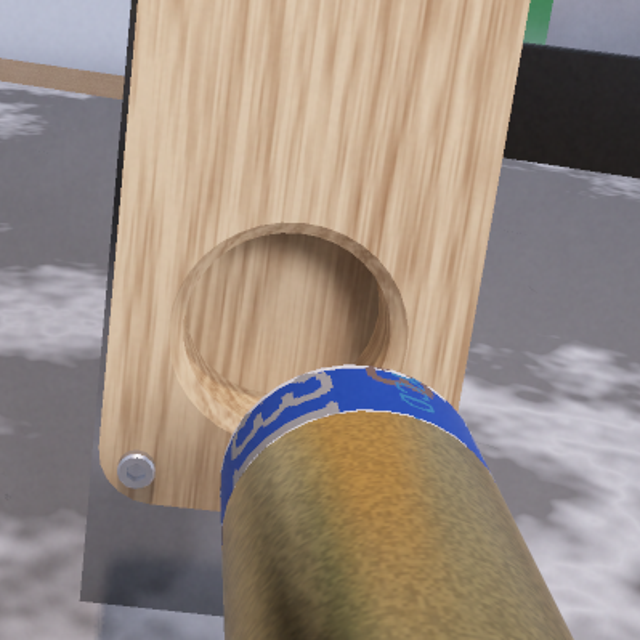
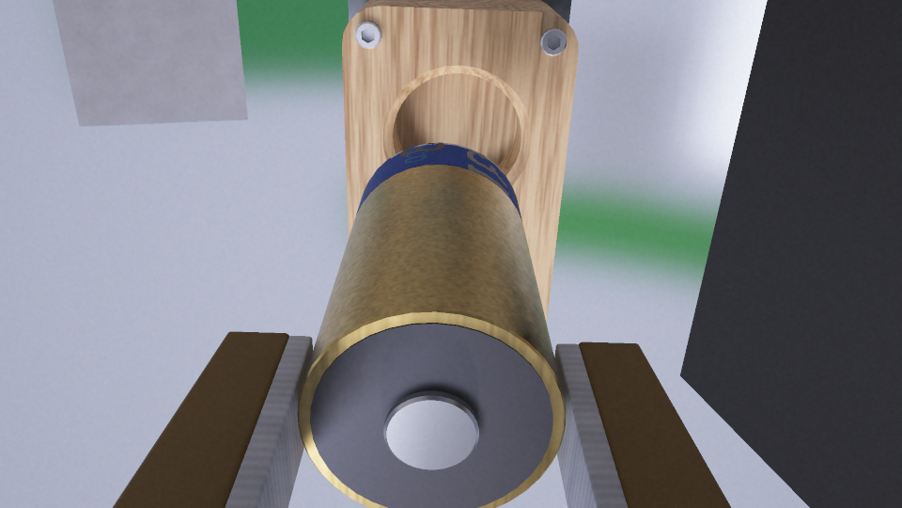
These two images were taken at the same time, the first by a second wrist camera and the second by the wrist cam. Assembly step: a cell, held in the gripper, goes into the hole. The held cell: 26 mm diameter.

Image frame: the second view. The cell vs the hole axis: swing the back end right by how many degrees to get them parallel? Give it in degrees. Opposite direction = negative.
0
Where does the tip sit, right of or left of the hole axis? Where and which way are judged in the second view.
Left
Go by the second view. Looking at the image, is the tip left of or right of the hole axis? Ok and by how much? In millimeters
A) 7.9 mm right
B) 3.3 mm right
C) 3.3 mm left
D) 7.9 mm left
C
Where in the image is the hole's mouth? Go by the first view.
[287, 337]
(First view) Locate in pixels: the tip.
[349, 483]
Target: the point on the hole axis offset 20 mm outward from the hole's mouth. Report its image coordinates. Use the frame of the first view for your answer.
[299, 399]
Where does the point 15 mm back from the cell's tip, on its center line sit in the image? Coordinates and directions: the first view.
[370, 568]
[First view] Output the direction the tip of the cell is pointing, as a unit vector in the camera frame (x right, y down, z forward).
[0.05, -0.26, 0.96]
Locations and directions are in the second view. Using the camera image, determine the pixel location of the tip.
[439, 219]
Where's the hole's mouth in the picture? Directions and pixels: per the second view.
[457, 141]
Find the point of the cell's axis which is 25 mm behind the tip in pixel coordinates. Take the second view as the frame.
[436, 296]
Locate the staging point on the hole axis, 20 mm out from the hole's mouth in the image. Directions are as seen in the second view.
[458, 172]
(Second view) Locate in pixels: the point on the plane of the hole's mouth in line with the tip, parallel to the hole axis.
[441, 143]
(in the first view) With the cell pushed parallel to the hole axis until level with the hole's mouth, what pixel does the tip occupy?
[312, 335]
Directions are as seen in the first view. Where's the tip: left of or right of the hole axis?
Right
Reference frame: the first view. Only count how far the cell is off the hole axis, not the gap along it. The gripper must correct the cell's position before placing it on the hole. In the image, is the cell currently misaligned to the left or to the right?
To the right
